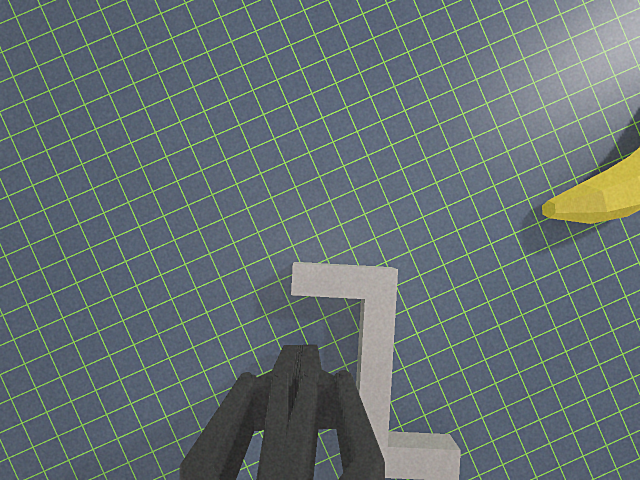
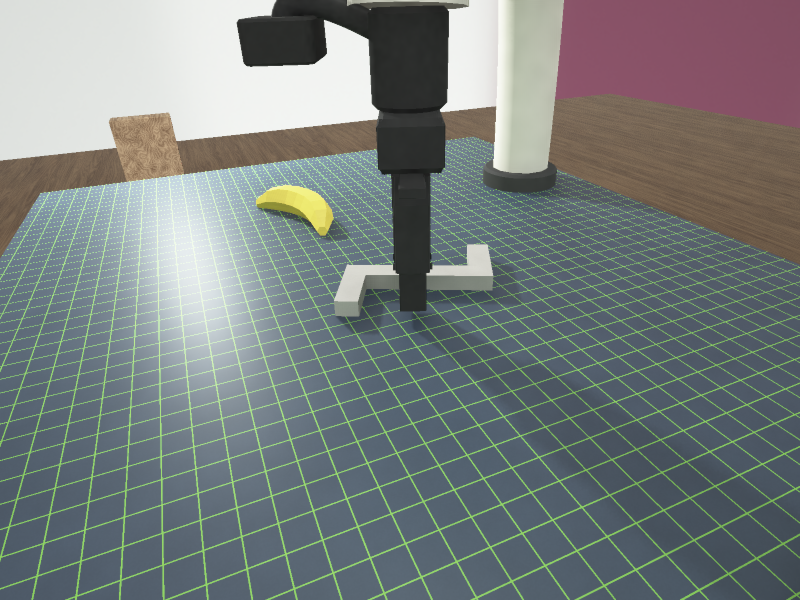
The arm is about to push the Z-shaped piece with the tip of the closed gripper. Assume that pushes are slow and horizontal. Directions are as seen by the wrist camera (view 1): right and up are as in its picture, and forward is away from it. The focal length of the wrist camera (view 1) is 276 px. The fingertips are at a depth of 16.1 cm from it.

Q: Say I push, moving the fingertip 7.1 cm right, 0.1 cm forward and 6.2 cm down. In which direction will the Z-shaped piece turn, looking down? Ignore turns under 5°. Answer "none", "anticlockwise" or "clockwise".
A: anticlockwise

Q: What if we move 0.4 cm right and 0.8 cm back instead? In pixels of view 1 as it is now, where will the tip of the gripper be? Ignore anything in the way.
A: [307, 366]
